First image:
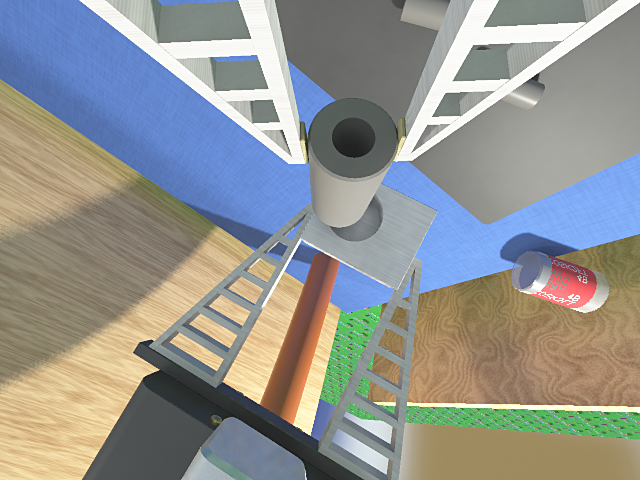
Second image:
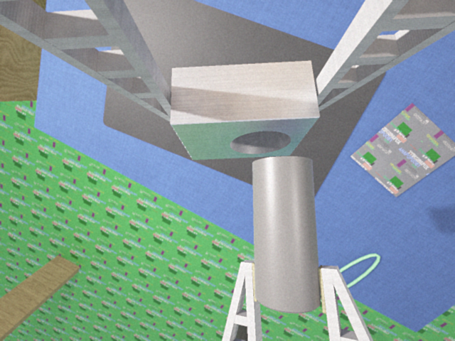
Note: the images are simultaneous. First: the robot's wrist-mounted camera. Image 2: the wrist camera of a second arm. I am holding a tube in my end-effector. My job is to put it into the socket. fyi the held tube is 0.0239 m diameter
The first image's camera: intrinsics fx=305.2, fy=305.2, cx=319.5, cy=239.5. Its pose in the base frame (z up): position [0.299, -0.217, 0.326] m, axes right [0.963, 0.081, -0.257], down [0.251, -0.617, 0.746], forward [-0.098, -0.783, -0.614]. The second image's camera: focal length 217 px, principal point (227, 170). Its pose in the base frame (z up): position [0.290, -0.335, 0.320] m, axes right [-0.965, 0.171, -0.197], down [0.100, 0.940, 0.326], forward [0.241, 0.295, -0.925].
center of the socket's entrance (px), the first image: (354, 213)
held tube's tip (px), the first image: (339, 200)
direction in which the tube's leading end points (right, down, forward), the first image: [-0.01, 0.18, 0.98]
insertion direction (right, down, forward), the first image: [0.07, 0.11, 0.99]
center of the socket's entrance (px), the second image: (260, 143)
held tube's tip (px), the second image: (281, 162)
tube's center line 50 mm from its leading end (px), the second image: (286, 292)
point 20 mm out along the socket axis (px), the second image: (263, 190)
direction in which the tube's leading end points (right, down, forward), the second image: [0.00, -0.99, 0.15]
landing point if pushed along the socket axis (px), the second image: (279, 143)
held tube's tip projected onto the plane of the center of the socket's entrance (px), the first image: (339, 204)

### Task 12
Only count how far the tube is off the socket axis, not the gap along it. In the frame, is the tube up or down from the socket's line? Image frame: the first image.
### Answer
It's up from the line in the frame.

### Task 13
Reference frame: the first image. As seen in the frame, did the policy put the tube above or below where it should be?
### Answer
Above

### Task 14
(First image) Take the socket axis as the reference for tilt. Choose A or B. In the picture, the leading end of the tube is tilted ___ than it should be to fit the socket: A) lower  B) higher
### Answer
A

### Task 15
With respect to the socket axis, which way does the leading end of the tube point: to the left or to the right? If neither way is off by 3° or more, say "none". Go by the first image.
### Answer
left

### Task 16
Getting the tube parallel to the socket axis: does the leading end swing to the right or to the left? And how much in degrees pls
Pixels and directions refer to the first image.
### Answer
right, 4.7°

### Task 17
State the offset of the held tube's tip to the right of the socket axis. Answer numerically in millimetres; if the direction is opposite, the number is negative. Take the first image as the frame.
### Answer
-7

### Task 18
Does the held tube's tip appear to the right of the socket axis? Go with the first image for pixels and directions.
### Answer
no
